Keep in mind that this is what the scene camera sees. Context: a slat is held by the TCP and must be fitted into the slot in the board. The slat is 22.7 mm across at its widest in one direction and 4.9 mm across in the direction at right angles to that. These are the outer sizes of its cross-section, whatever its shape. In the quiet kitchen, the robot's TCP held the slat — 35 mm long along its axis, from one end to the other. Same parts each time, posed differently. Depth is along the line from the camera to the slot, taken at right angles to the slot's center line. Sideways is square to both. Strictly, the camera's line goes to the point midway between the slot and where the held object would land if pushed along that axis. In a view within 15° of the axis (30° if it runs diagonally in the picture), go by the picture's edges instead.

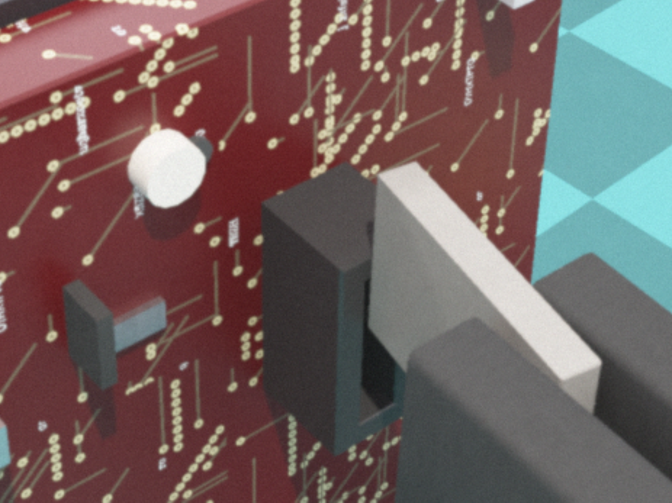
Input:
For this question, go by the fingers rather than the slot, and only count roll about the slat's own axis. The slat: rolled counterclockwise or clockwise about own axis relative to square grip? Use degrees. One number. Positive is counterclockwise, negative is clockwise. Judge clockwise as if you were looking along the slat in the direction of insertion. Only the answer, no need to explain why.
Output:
0

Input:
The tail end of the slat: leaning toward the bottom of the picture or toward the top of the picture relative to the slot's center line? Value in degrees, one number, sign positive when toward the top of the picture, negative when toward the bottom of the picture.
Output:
-8

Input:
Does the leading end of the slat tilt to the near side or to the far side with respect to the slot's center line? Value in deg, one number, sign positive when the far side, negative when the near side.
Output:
5

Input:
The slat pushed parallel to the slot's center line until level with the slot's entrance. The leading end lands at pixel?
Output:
(387,242)

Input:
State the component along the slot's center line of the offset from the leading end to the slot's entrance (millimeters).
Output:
1 mm

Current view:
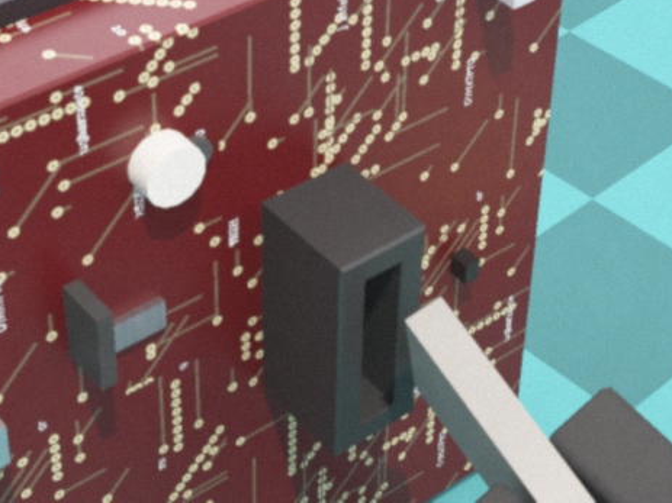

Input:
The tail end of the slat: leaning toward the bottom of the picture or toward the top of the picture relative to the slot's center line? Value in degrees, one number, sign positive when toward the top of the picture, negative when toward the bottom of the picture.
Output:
-12

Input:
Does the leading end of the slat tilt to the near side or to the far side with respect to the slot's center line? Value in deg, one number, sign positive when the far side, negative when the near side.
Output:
-14

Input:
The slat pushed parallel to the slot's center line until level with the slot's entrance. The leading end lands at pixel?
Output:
(398,318)

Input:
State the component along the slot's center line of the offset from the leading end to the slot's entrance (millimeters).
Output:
5 mm

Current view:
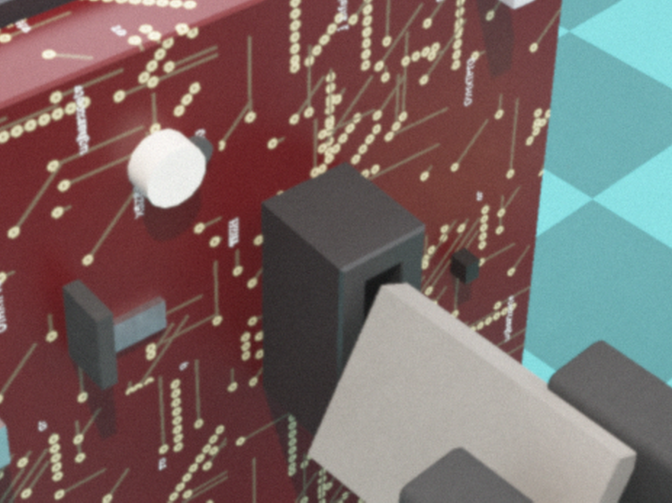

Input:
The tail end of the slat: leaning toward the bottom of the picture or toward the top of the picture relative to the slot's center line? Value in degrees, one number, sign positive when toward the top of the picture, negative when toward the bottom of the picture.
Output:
4

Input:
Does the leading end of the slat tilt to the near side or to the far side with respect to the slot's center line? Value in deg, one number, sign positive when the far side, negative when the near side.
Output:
-3

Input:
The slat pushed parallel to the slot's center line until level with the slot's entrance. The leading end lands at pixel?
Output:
(348,361)

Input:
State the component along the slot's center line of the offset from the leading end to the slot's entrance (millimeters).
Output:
1 mm

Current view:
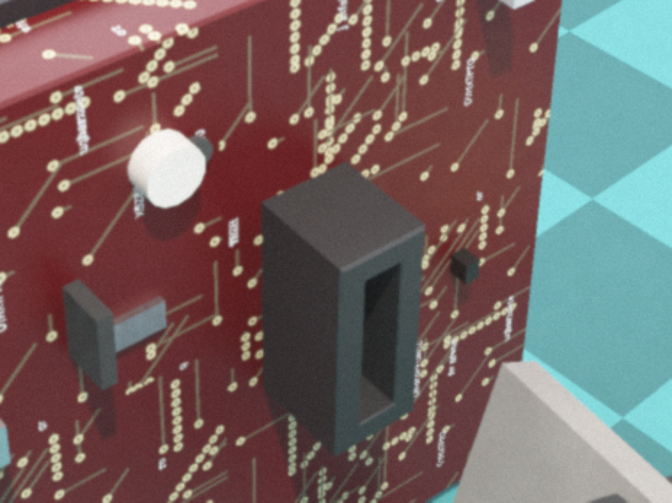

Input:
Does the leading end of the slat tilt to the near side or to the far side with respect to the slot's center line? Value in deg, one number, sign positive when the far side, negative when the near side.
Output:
10

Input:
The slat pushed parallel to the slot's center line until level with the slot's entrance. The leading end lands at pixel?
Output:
(383,356)

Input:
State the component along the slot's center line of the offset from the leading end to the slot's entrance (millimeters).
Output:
18 mm

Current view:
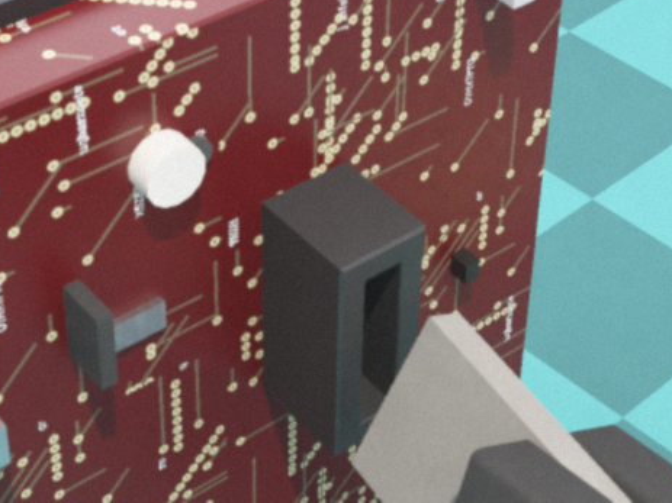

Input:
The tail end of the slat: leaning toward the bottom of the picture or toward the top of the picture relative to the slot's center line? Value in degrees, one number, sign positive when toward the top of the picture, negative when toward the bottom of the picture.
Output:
-7

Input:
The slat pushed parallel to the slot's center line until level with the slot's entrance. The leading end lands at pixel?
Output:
(378,365)

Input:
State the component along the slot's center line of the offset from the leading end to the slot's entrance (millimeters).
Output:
5 mm

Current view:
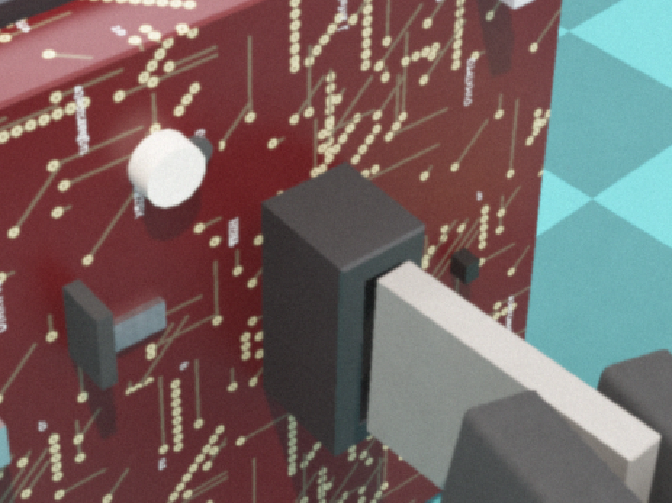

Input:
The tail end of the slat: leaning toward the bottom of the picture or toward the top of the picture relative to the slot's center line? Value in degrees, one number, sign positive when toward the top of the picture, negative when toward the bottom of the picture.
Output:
4

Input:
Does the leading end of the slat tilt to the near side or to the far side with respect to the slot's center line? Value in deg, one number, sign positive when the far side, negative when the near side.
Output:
-3

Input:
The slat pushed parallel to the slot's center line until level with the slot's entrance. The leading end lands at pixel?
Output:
(346,312)

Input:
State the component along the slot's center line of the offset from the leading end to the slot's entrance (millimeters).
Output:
7 mm

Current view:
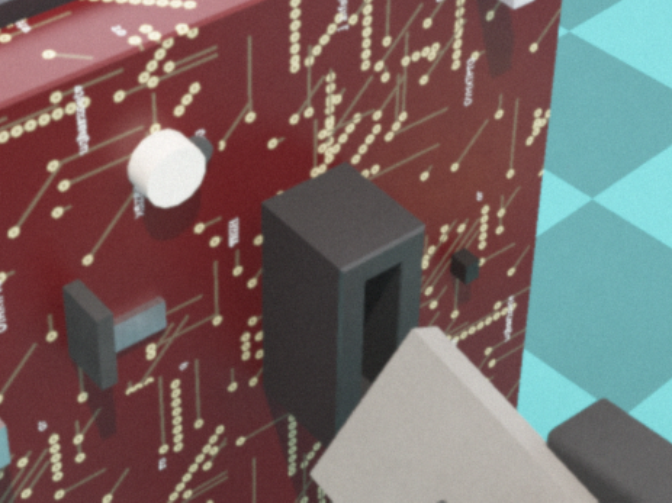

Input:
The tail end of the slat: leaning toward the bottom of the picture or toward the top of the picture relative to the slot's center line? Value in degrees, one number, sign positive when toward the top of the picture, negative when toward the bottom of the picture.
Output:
-6

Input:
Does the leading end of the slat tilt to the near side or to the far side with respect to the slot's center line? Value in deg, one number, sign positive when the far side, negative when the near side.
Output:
-9

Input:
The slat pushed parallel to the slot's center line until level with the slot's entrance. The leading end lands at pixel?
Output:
(346,376)

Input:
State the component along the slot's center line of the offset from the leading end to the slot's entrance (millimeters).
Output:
5 mm

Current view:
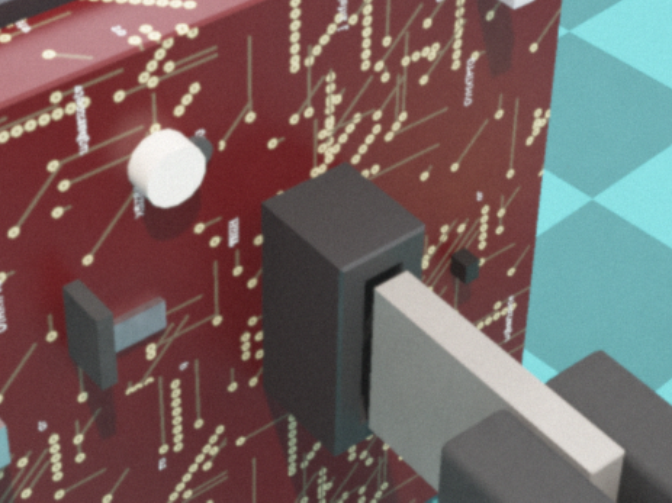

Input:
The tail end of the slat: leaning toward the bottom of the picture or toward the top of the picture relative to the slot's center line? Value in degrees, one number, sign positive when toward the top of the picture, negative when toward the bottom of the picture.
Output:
0

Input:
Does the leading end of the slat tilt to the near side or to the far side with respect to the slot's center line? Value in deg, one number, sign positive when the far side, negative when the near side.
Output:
0

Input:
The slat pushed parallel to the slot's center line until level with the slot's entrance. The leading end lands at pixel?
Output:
(380,345)

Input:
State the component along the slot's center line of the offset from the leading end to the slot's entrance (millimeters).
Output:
1 mm
